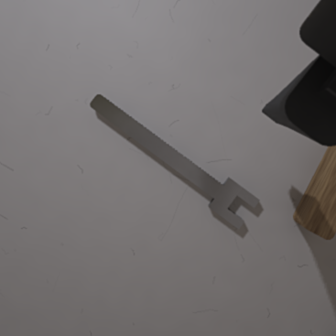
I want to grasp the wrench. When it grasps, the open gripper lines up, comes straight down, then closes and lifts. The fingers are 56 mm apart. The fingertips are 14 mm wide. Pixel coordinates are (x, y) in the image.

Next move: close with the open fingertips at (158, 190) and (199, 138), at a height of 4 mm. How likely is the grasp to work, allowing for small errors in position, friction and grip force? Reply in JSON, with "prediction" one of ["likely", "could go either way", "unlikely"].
{"prediction": "likely"}
